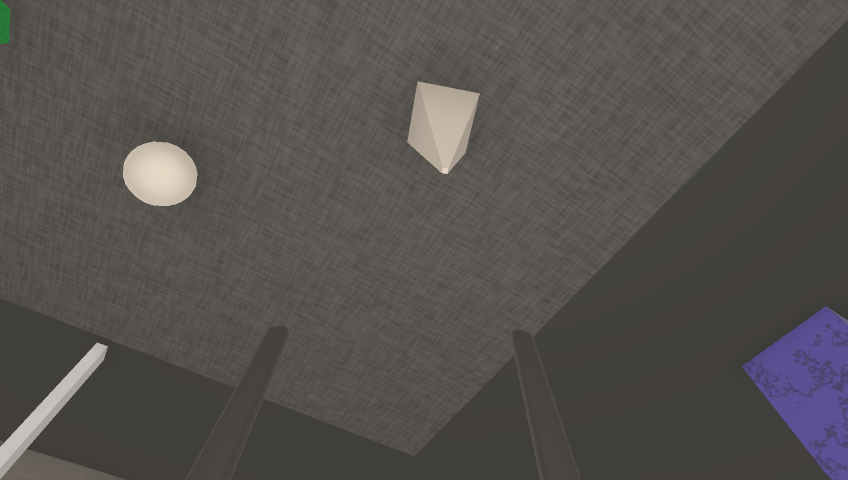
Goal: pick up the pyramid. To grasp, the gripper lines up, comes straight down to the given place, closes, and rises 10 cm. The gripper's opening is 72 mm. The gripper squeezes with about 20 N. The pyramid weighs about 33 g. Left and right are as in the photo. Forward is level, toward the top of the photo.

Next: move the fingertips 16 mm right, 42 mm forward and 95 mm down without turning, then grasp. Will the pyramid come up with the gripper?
No
